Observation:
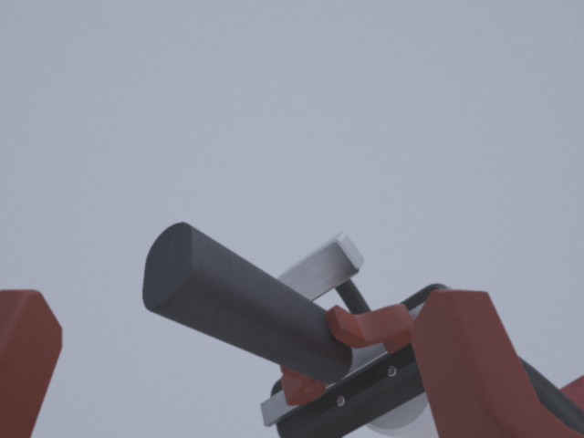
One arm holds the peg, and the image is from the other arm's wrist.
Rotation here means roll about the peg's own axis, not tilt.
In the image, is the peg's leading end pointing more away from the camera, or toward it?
Toward

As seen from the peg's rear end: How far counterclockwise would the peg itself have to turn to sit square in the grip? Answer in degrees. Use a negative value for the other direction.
-6
